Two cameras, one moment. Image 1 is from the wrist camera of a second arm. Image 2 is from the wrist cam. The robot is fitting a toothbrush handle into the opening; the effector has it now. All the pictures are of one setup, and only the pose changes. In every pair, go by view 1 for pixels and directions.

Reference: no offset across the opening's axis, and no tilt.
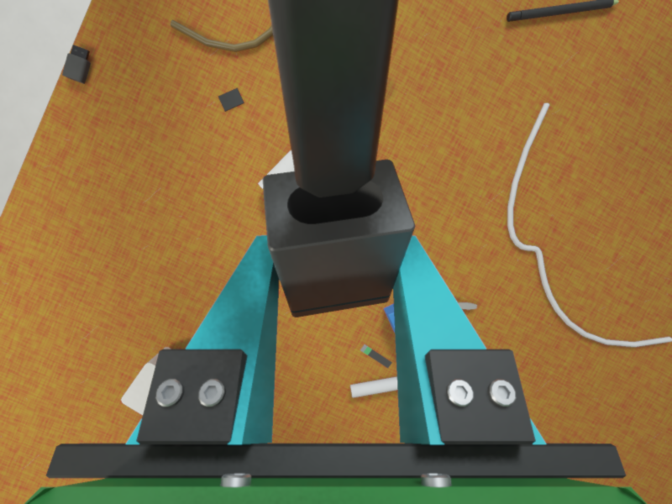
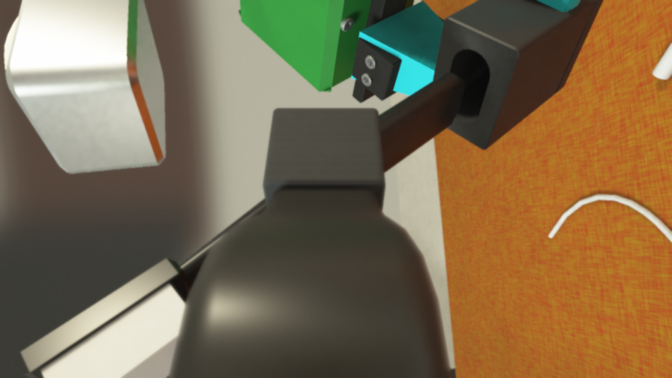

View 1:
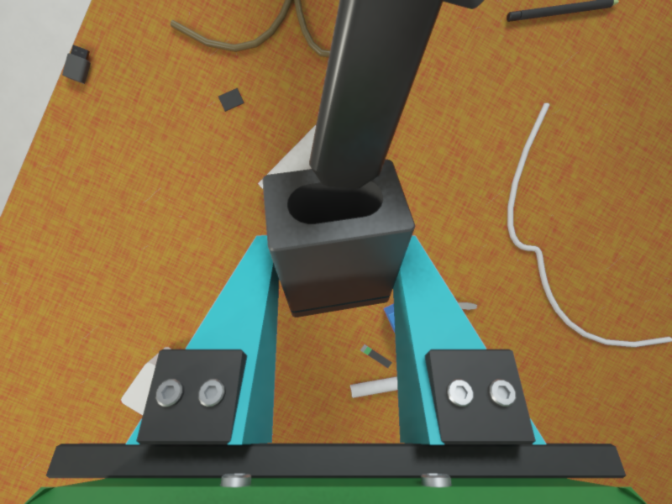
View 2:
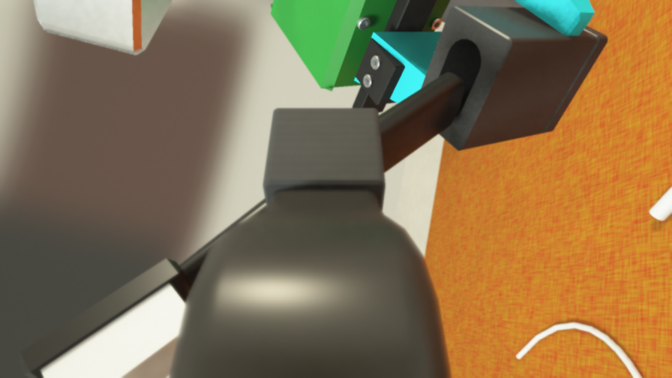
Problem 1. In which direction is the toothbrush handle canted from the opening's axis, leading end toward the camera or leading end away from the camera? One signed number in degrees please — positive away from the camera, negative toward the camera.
-15
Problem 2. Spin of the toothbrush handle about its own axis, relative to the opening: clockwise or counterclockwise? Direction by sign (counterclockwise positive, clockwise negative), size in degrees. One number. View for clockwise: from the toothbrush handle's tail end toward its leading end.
0
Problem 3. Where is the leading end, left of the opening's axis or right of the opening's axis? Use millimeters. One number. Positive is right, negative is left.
1.3
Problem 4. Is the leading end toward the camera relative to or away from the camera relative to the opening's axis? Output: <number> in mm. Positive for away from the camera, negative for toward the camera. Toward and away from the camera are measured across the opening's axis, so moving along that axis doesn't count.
3.7
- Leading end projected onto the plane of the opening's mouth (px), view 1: [341, 187]
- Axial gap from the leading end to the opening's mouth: 1.6 mm
